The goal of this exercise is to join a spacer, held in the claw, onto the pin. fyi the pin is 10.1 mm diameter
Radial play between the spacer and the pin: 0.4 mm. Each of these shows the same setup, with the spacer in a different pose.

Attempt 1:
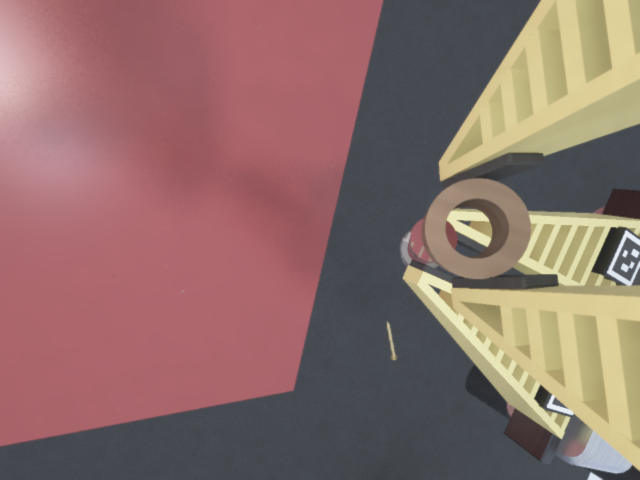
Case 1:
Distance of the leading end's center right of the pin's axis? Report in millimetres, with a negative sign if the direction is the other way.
6.6

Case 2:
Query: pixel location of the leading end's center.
(465, 232)

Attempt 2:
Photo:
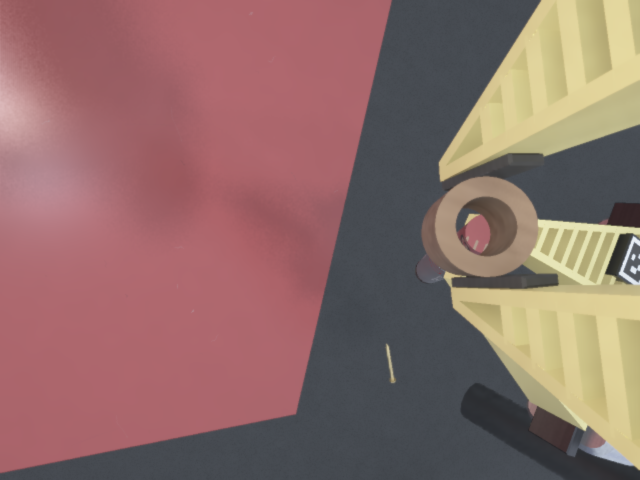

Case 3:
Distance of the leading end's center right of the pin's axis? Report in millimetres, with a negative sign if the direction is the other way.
-8.4

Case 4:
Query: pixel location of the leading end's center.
(464, 233)

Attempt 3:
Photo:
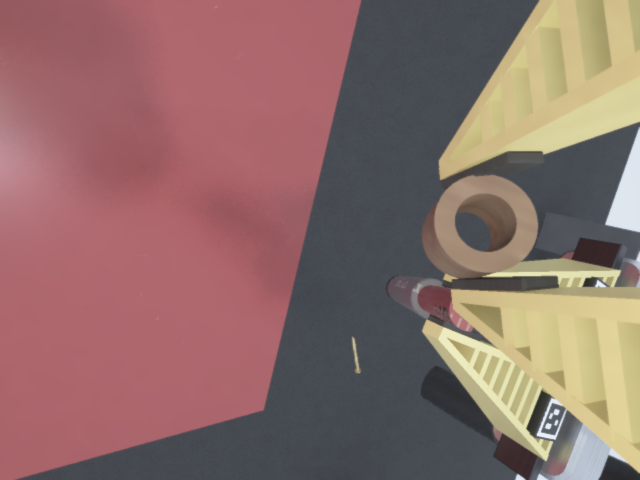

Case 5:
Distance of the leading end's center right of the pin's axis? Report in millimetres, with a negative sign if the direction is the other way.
-5.6

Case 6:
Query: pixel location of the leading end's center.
(464, 236)

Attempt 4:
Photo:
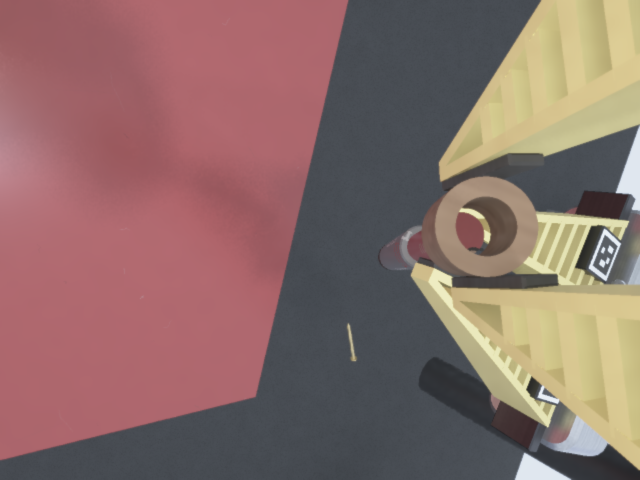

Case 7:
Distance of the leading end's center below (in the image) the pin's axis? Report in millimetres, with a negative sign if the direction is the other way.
0.0

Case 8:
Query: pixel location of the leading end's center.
(464, 233)
